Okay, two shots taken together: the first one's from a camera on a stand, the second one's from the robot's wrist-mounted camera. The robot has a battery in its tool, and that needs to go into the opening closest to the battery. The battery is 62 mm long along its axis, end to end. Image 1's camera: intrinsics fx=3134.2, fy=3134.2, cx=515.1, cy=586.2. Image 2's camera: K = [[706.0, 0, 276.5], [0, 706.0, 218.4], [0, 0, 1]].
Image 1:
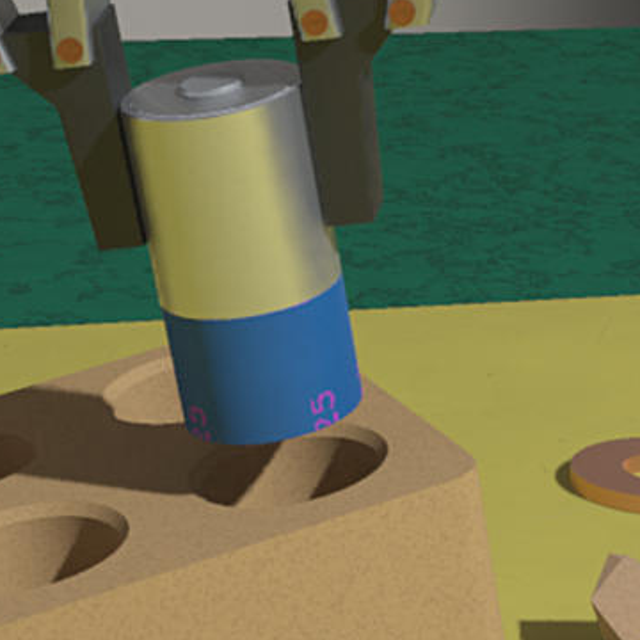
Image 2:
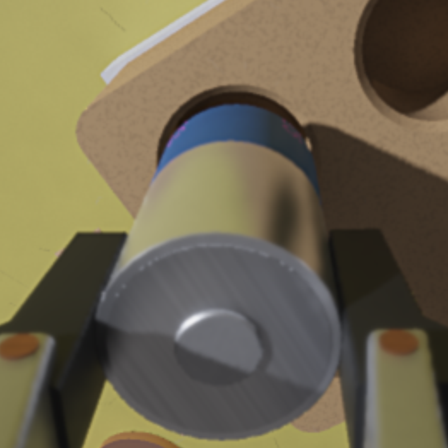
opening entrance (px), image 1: [287, 464]
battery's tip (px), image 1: [274, 408]
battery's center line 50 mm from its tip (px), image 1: [224, 148]
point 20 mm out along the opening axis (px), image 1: [268, 364]
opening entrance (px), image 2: [238, 166]
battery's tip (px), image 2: [238, 180]
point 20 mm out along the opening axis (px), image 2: [234, 200]
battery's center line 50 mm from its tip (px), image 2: [223, 302]
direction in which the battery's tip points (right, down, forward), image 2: [-0.01, -0.41, 0.91]
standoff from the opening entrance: 11.6 mm
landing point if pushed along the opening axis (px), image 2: [240, 161]
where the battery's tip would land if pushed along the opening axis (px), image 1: [285, 466]
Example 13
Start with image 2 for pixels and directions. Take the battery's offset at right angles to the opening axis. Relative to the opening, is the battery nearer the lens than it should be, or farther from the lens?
Nearer
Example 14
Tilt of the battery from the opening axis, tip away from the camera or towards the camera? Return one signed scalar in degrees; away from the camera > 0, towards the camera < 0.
0.0
